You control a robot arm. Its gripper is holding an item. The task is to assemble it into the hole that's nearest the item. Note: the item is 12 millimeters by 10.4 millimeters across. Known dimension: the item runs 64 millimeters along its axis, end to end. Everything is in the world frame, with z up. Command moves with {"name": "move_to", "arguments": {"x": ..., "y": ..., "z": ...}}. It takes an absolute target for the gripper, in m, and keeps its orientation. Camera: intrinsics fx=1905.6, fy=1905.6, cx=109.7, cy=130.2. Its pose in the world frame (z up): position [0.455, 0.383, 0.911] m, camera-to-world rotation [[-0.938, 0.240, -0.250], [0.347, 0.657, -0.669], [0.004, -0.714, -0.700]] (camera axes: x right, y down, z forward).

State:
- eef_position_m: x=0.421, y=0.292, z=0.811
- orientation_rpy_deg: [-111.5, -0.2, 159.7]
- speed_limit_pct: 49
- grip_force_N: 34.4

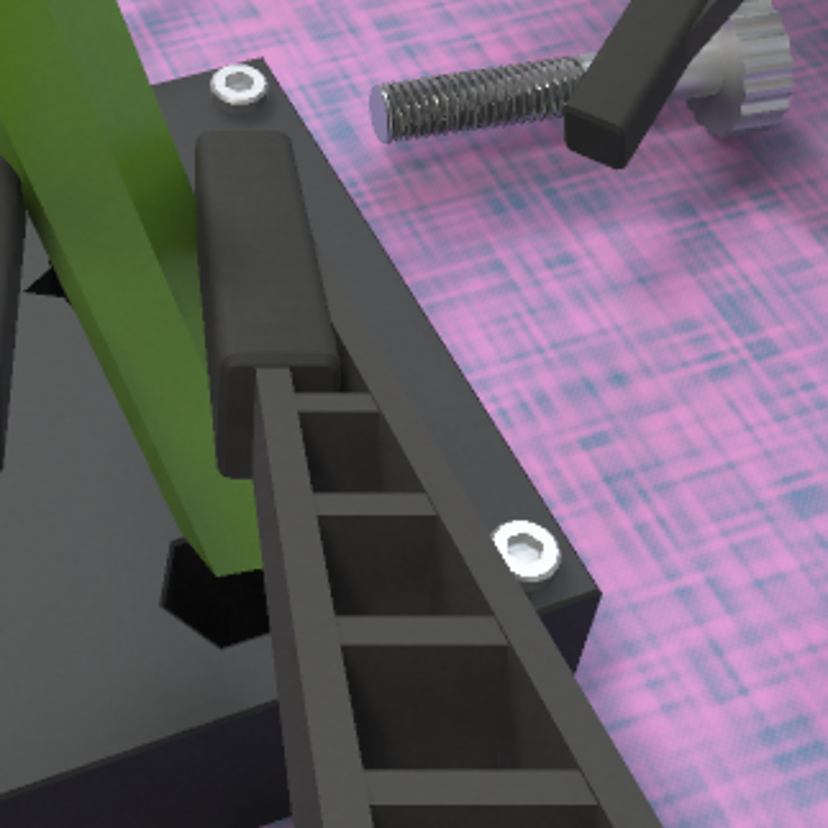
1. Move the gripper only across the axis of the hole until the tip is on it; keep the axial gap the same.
{"name": "move_to", "arguments": {"x": 0.419, "y": 0.286, "z": 0.811}}
